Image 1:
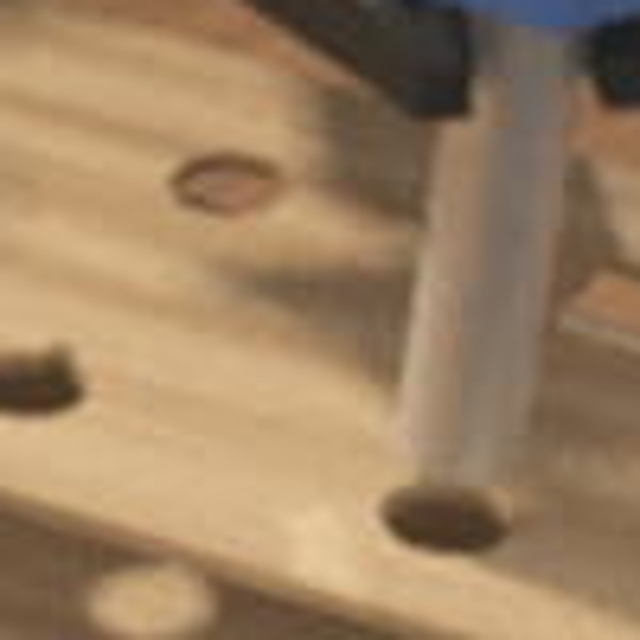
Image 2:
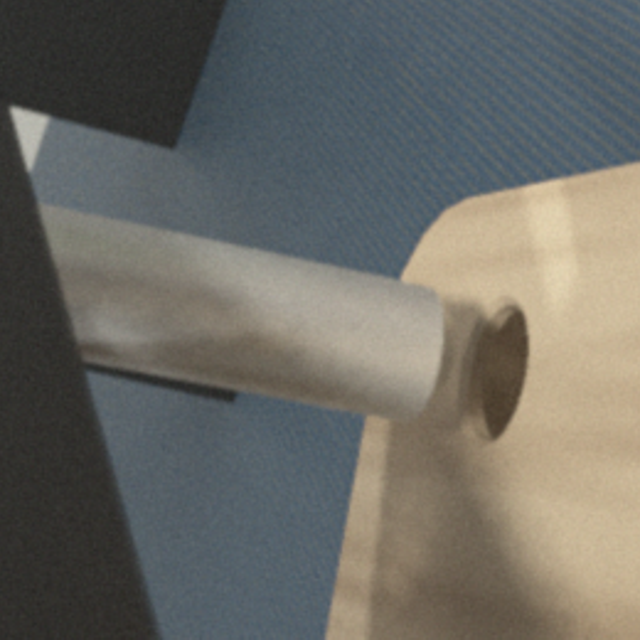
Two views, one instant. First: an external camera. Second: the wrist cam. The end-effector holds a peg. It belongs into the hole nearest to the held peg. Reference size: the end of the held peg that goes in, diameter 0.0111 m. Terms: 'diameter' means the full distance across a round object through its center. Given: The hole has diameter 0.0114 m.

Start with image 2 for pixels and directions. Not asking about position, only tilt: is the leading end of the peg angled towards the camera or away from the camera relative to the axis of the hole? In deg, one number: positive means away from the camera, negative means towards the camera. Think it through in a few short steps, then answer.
Leading end at (436, 357)
30 mm back along its center line: (88, 287)
If it were straight, that would be at (95, 275)
The difference has a component of 5.1 px away from the camera
At about 2.68 px/mm, that's 5.1 / 2.68 = 1.9 mm
Its tail end leans asin(1.9 / 30) = 4° that way, so its leading end points towards the camera
Answer: -4

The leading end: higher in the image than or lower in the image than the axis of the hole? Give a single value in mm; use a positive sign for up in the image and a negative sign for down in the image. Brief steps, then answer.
Leading end at (436, 357), hole at (492, 370)
Gap along the axis ≈ 5.3 mm
Pushed straight in, it lands at (492, 371)
Its miss has a component of 0.8 px down in the image
Scale that way ≈ 12.2 px/mm
Offset = 0.8 / 12.2 = 0.1 mm
Answer: -0.1

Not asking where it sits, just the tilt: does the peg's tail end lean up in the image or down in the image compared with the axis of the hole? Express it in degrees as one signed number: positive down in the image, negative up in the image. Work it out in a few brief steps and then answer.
Leading end at (436, 357)
30 mm back along its center line: (88, 287)
If it were straight, that would be at (95, 275)
The difference has a component of 12.8 px down in the image
At about 13.1 px/mm, that's 12.8 / 13.1 = 1.0 mm
Its tail end leans asin(1.0 / 30) = 2° that way, so its leading end points up in the image
Answer: 2
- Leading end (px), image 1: (454, 466)
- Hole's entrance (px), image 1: (449, 516)
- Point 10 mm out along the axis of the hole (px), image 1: (456, 421)
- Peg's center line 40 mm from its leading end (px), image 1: (517, 71)
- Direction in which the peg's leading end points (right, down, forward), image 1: [-0.08, 0.74, 0.66]
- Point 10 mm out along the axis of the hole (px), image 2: (386, 344)
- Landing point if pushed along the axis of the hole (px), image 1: (450, 516)

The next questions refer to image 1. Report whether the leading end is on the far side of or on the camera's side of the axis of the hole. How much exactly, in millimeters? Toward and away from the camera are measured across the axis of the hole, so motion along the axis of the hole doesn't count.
Far side, 0.1 mm
